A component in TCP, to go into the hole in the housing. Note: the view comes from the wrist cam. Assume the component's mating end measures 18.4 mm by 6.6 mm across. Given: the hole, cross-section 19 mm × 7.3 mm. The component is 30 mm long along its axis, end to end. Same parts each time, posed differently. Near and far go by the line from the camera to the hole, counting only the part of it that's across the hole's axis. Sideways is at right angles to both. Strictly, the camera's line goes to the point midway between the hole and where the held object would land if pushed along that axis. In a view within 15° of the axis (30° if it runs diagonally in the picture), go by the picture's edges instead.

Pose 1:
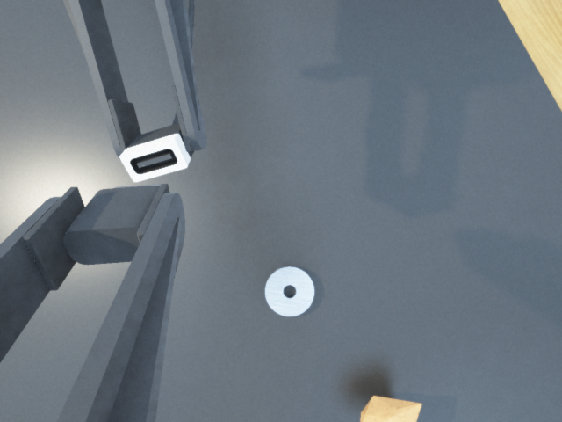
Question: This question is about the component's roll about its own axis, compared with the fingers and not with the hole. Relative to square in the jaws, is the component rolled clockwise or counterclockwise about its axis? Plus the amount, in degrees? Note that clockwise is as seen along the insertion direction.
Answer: 2 degrees counterclockwise
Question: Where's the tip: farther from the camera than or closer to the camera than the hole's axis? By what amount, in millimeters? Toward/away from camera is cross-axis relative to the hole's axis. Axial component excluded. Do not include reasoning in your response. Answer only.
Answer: 2 mm farther
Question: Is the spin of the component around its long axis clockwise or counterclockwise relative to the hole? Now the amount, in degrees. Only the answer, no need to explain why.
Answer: 13 degrees clockwise
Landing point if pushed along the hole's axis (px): [156, 167]

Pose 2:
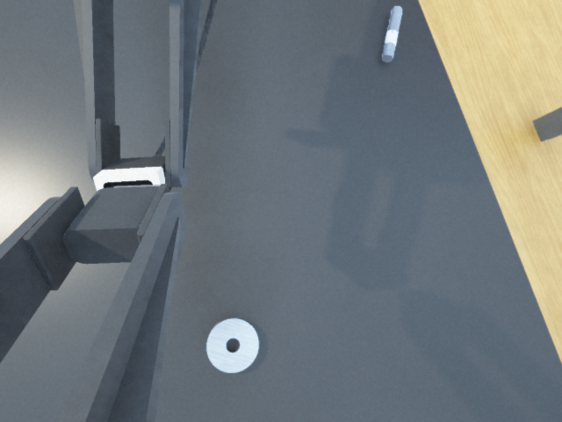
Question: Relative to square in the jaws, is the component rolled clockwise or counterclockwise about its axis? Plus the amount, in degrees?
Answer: 0 degrees
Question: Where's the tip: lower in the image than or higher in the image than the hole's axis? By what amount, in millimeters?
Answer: 3 mm higher
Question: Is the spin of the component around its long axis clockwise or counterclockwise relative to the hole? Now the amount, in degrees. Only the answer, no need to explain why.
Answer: 2 degrees clockwise
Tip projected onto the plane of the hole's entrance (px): [148, 183]

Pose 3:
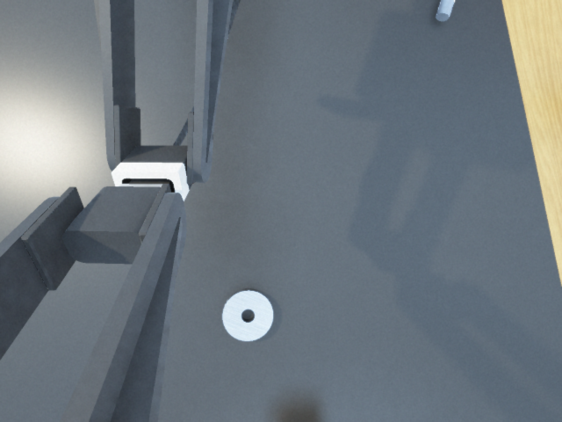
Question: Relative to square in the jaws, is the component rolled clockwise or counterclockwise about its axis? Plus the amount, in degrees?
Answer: 0 degrees
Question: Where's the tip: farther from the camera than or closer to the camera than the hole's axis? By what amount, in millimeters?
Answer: 0 mm
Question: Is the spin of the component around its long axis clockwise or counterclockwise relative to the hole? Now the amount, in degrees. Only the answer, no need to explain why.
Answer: 0 degrees
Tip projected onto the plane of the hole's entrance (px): [148, 187]

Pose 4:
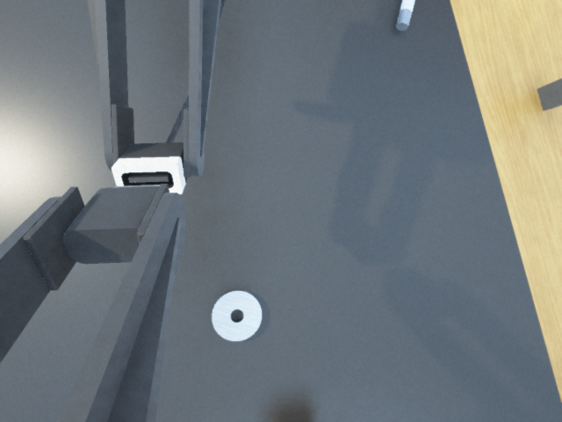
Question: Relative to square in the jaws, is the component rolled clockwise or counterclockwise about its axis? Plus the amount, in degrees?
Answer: 0 degrees
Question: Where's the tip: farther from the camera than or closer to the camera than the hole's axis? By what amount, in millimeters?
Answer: 0 mm
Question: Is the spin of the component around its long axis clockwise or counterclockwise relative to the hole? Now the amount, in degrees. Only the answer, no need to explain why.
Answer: 0 degrees
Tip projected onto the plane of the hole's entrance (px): [147, 180]

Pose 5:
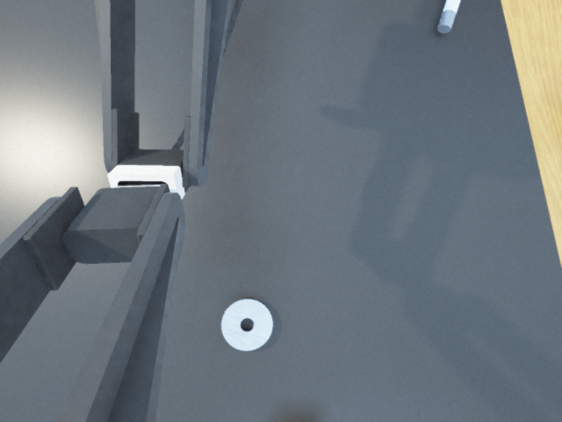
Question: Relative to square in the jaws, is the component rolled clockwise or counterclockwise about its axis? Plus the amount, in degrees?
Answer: 0 degrees
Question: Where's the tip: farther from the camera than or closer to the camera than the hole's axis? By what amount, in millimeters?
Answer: 0 mm
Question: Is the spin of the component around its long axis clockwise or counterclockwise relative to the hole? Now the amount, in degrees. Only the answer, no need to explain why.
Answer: 0 degrees
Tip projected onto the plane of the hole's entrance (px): [143, 189]

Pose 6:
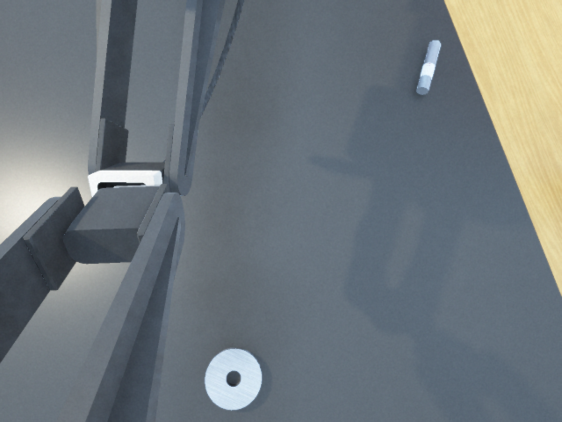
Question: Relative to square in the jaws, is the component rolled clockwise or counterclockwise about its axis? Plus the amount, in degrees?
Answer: 0 degrees
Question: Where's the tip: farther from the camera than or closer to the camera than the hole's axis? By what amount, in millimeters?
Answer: 7 mm closer
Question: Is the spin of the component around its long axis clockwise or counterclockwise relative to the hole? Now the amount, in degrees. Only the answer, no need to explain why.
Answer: 0 degrees
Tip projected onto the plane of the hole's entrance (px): [143, 191]
